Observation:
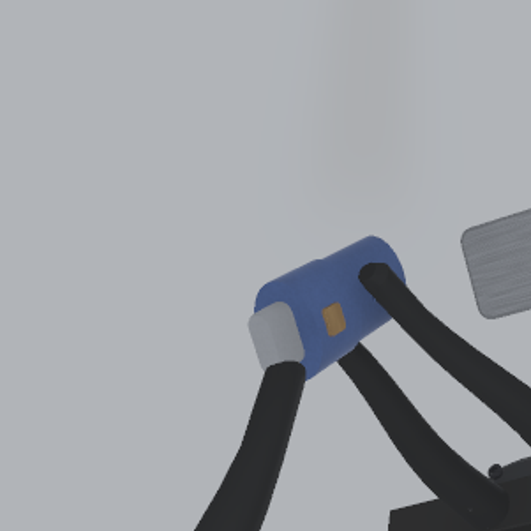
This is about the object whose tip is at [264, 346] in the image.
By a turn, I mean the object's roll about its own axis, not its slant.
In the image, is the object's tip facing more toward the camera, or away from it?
Toward

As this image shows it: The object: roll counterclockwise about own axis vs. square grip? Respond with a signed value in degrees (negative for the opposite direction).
-10

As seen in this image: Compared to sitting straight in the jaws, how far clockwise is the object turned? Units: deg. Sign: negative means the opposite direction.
10

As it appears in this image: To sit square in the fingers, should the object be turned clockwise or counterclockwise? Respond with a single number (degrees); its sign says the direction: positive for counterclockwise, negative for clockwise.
10

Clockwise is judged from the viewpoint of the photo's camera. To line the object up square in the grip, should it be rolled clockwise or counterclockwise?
Counterclockwise
